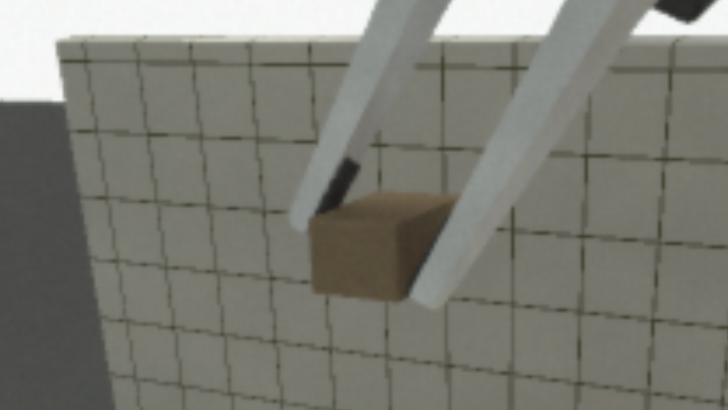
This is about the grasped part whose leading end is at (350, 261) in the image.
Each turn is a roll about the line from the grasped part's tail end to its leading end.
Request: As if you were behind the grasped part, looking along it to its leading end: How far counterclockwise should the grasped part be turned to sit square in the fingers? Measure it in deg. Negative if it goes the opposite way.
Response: 23
